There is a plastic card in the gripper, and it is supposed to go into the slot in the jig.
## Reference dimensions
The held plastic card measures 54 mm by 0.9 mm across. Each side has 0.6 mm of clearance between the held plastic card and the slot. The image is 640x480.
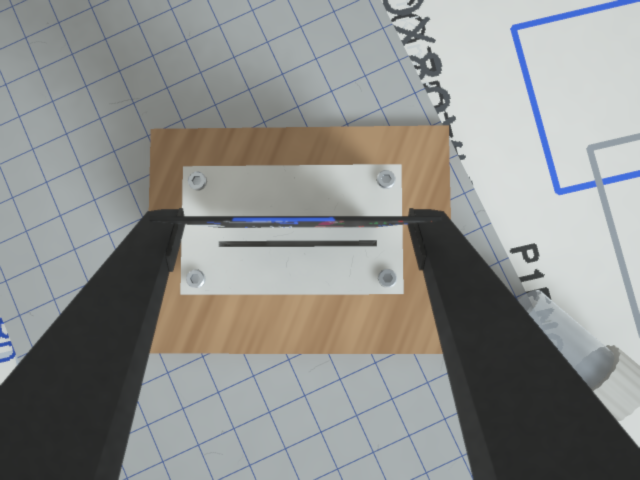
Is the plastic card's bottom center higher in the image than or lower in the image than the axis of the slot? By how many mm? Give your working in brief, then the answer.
Bottom at [297, 226], slot at [297, 243]
Gap along the axis ≈ 2.0 mm
Pushed straight in, it lands at [298, 227]
Its miss has a component of 16.7 px up in the image
Scale that way ≈ 2.85 px/mm
Offset = 16.7 / 2.85 = 5.9 mm
Answer: higher, 5.9 mm
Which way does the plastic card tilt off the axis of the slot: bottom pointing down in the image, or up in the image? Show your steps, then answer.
Bottom at [297, 226]
50 mm back along its center line: [297, 223]
If it were straight, that would be at [283, 204]
The difference has a component of 18.5 px down in the image
At about 3.93 px/mm, that's 18.5 / 3.93 = 4.7 mm
Its upper end leans asin(4.7 / 50) = 5° that way, so its bottom points up in the image
Answer: up
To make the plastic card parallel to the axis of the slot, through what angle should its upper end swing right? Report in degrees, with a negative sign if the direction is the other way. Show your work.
Bottom at [297, 226]
50 mm back along its center line: [297, 223]
If it were straight, that would be at [283, 204]
The difference has a component of 13.5 px right
At about 3.95 px/mm, that's 13.5 / 3.95 = 3.4 mm
Its upper end leans asin(3.4 / 50) = 4° that way, so its bottom points left
Answer: -4
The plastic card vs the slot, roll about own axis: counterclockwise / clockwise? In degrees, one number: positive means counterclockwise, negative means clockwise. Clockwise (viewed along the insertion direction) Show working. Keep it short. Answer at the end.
Across its bottom, its midline runs from [223, 226] to [371, 226]
Matched to the slot, that would run from [223, 226] to [371, 226]
So it's rolled about 0°
Answer: 0
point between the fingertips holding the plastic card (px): [297, 215]
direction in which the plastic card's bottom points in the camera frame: [-0.04, -0.01, 1.00]
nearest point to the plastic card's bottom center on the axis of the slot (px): [297, 243]
